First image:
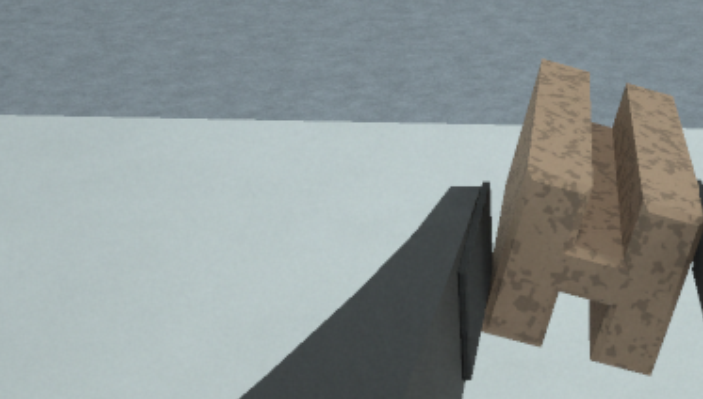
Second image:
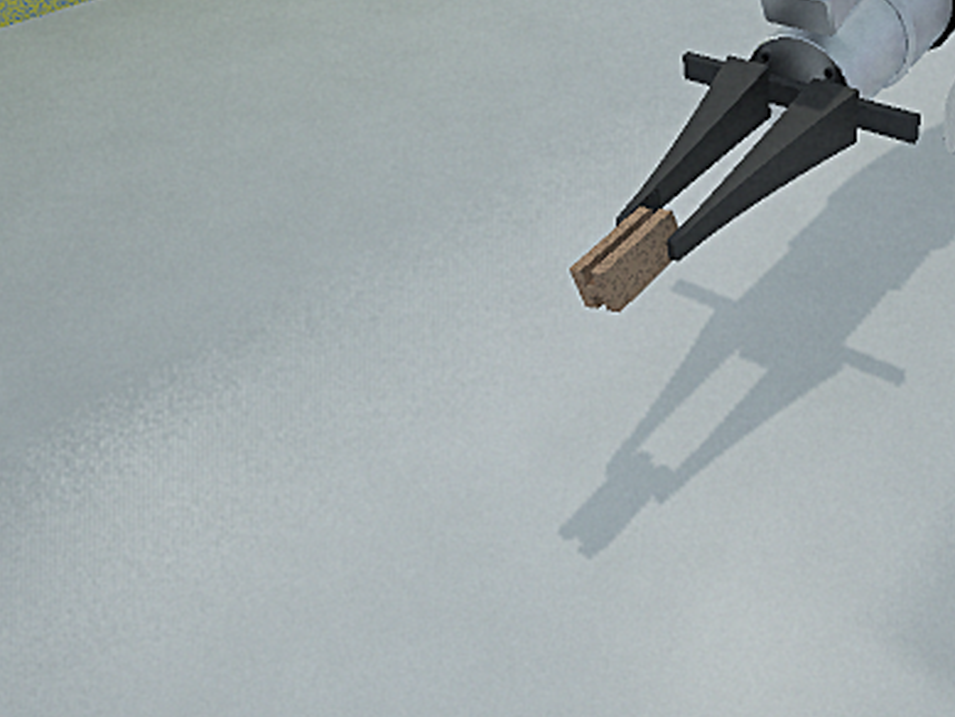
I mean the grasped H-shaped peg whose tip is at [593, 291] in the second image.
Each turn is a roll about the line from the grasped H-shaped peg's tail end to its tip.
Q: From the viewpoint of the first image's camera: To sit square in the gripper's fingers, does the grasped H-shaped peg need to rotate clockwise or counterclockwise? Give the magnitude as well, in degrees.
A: Counterclockwise, 17°
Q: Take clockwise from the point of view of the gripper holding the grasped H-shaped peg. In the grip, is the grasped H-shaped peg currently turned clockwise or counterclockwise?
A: Clockwise
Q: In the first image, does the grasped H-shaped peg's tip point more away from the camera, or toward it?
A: Away
